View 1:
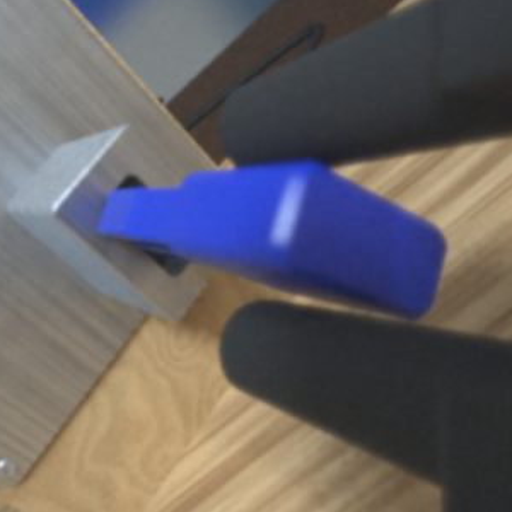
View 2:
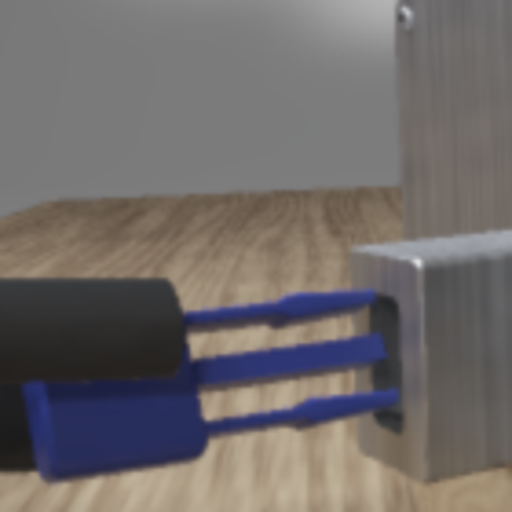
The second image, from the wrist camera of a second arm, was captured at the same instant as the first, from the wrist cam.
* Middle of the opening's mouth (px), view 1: [153, 227]
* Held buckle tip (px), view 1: [145, 226]
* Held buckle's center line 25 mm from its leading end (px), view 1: [221, 233]
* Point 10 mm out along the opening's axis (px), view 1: [180, 229]
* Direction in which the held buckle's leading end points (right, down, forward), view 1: [-0.47, -0.06, 0.88]
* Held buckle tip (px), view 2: [375, 351]
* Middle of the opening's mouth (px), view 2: [386, 363]
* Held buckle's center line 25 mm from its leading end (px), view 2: [218, 373]
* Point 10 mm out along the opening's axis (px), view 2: [325, 372]
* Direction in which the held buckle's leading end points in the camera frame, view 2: [0.88, -0.07, 0.47]
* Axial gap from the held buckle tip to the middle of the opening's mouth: 1 mm
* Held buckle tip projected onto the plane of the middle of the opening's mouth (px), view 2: [381, 350]
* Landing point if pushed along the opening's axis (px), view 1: [143, 226]

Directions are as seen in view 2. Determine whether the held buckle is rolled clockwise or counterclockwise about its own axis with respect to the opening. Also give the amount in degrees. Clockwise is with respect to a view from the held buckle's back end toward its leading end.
23° counterclockwise

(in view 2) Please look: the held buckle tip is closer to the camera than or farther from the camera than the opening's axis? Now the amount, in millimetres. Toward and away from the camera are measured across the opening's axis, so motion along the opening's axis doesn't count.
1 mm farther

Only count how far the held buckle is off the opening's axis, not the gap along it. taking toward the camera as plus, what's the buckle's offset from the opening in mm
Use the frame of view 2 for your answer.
-1 mm

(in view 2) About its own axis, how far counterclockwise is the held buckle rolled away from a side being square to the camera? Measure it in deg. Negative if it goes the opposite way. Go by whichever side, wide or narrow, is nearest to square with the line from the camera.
9

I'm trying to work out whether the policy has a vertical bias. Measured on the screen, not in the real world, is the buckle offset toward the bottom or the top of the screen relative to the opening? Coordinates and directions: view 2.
Top

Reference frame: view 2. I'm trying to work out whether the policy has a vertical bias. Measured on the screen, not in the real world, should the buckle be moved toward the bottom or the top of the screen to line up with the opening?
Bottom

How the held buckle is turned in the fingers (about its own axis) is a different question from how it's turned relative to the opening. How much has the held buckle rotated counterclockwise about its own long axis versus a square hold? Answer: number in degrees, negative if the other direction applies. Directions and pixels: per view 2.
-18

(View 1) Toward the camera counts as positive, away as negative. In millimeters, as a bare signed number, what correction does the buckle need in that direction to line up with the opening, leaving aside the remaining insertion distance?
-2

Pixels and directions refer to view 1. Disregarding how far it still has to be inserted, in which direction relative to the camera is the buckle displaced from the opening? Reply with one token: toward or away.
toward
